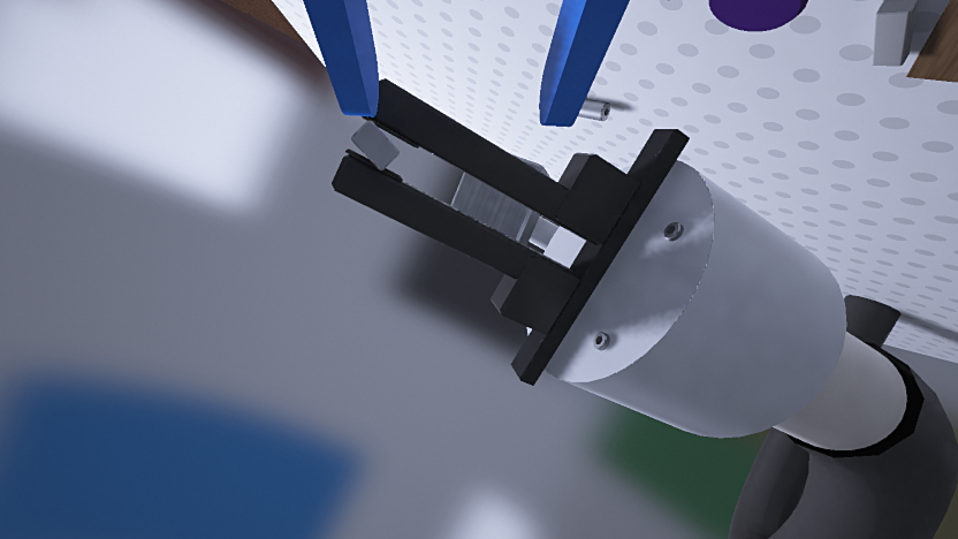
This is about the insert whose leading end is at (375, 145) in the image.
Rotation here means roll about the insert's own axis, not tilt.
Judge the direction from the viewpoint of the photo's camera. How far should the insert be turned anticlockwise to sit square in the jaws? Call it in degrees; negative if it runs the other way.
19.3
